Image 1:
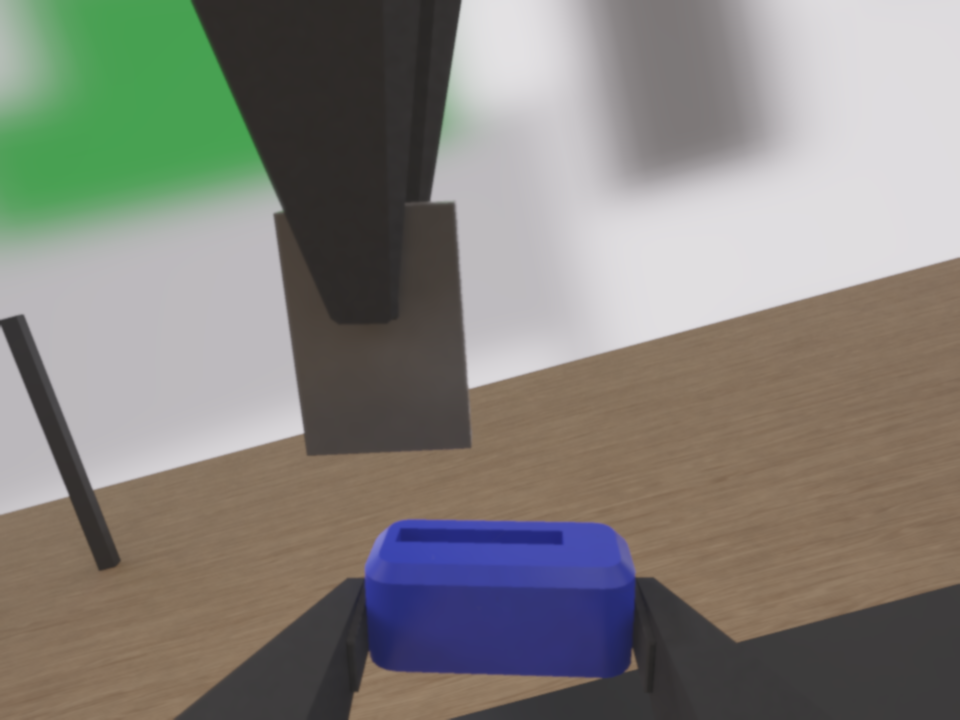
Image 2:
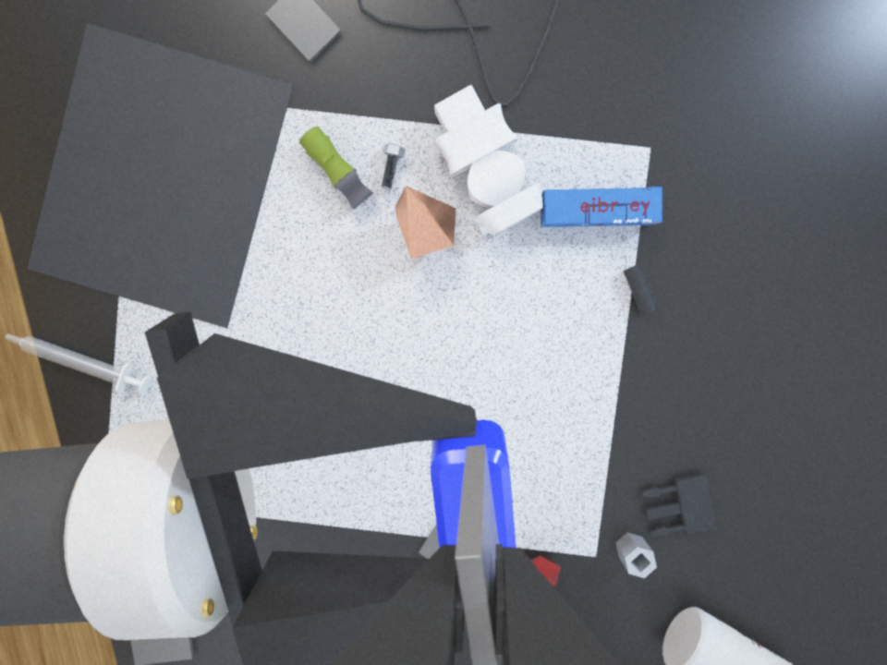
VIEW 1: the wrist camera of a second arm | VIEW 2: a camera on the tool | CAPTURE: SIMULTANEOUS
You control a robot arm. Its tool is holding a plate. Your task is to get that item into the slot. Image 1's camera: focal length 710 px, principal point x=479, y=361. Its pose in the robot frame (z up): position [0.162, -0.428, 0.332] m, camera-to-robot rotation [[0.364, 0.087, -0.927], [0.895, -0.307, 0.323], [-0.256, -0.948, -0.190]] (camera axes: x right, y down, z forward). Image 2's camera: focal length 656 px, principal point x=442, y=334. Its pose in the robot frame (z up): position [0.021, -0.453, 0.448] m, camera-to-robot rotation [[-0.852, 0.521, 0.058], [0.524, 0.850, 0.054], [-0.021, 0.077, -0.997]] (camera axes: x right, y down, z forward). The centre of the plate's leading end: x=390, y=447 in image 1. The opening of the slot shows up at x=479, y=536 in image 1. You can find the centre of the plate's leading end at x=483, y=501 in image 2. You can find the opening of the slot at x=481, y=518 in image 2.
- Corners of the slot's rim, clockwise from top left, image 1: x=400, y=527, x=562, y=530, x=564, y=544, x=395, y=541
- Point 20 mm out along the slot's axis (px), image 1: x=478, y=429
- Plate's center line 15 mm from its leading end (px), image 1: x=382, y=366
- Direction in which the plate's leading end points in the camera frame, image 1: [0.06, 0.96, 0.29]
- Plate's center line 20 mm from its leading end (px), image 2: x=481, y=552
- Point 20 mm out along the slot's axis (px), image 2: x=485, y=567
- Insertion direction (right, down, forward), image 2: [0.02, -0.32, 0.95]
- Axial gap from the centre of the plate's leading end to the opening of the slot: 16.2 mm
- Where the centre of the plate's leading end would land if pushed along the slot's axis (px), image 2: x=481, y=465
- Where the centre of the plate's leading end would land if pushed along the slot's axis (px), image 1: x=394, y=531
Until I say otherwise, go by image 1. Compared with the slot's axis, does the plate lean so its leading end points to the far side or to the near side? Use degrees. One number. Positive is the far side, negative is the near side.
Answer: +3
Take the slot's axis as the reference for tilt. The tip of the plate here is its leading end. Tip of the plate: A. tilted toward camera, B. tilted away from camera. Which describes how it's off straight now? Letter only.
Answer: B
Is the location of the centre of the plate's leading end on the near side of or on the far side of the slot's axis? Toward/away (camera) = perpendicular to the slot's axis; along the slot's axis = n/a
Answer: Far side
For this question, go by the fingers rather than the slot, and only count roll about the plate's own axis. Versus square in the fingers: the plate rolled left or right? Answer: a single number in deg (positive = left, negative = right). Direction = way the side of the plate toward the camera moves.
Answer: -8
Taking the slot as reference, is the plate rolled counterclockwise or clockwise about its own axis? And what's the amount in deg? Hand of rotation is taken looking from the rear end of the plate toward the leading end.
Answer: Counterclockwise, 2°
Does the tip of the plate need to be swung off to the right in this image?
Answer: No.
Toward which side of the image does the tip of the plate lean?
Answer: Right
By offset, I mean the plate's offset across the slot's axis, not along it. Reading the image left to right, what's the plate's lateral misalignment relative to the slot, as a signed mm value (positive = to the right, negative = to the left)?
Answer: -15.4 mm
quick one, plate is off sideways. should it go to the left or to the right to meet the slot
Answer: to the right
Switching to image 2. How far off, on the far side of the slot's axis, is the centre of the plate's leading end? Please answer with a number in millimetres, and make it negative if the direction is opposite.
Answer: -15.7
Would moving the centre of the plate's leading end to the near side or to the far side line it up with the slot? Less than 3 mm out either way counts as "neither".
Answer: Far side
